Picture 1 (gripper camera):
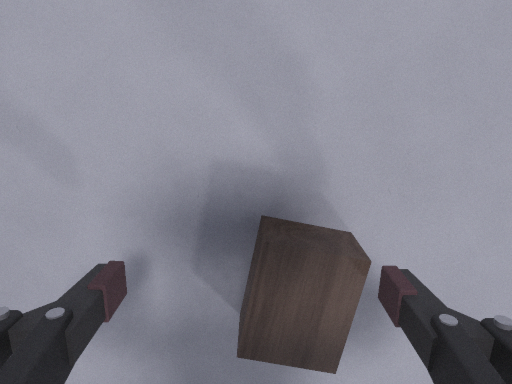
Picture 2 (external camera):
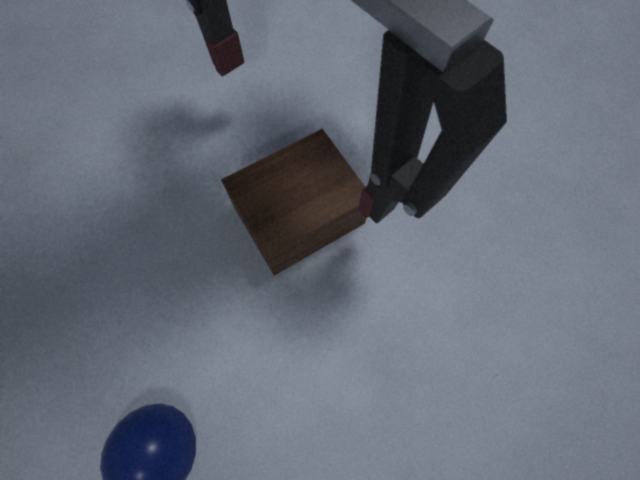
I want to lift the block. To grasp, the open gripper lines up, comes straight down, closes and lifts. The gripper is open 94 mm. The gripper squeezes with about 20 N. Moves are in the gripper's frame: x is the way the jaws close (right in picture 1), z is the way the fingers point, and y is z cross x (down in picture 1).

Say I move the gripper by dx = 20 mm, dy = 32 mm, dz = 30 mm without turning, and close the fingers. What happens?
It's held firmly, and lifts cleanly.
